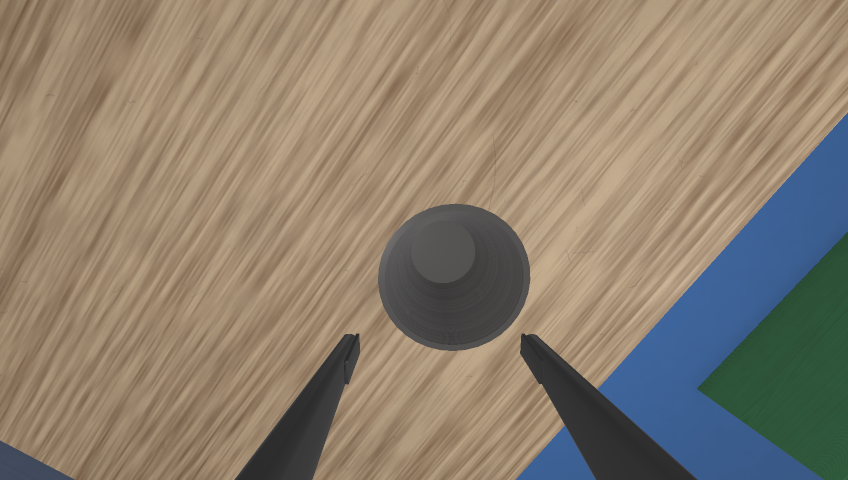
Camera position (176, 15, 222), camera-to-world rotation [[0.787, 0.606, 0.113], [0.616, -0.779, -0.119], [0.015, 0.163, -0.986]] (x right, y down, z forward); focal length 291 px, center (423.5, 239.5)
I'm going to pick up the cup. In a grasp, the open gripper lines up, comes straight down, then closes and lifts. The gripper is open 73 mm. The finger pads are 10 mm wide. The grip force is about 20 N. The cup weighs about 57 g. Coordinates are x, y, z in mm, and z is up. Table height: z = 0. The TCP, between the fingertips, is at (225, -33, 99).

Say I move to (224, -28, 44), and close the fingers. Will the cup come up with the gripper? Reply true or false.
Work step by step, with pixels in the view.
Open fingertips: (381, 291) and (495, 291)
Their height above the table: 44 mm
Way in: a finger hits the cup at (512, 319).
Answer: false

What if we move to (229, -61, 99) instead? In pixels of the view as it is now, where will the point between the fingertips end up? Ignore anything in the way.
(409, 392)

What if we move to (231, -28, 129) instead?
(467, 386)

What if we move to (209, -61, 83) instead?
(380, 349)

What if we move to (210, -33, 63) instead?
(414, 295)

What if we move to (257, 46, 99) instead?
(610, 251)

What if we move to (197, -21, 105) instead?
(405, 290)

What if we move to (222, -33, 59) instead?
(431, 305)
